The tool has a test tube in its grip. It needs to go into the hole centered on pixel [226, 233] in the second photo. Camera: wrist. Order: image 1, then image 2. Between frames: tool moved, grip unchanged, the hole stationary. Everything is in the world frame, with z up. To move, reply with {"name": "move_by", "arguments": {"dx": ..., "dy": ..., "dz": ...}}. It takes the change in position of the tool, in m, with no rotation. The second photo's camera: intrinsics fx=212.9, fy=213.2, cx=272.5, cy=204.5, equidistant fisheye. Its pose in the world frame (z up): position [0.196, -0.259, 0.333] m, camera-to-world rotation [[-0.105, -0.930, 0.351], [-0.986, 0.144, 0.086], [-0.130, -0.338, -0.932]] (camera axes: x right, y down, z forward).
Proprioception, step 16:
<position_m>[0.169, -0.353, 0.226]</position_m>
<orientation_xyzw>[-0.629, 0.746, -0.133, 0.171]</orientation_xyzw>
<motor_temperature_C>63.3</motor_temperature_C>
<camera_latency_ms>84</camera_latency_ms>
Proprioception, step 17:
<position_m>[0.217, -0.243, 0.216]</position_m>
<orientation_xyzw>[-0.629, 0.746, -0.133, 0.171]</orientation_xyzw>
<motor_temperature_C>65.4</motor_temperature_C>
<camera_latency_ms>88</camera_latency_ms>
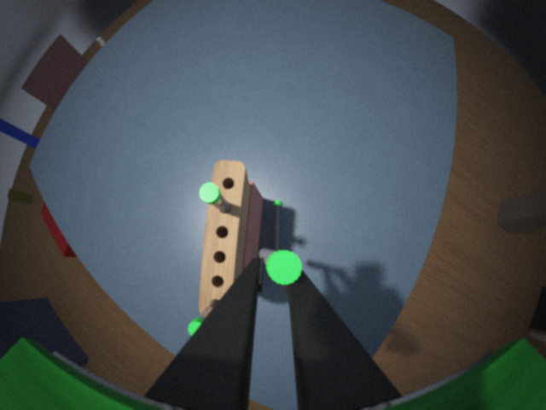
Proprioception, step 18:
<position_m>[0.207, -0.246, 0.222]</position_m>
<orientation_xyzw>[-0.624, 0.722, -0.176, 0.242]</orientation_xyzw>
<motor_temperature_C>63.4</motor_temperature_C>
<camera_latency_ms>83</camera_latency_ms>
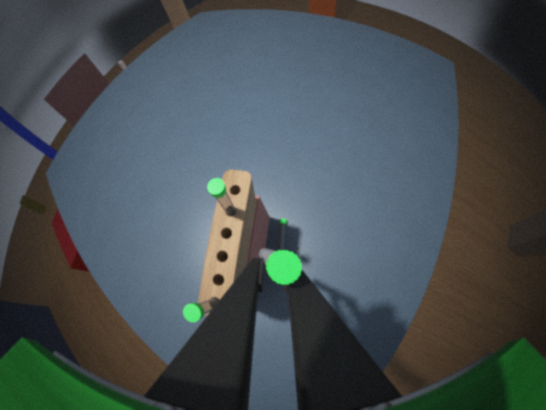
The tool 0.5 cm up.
{"name": "move_by", "arguments": {"dx": 0.000, "dy": 0.000, "dz": 0.005}}

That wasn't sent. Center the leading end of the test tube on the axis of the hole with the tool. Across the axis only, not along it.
{"name": "move_by", "arguments": {"dx": 0.022, "dy": 0.031, "dz": 0.005}}
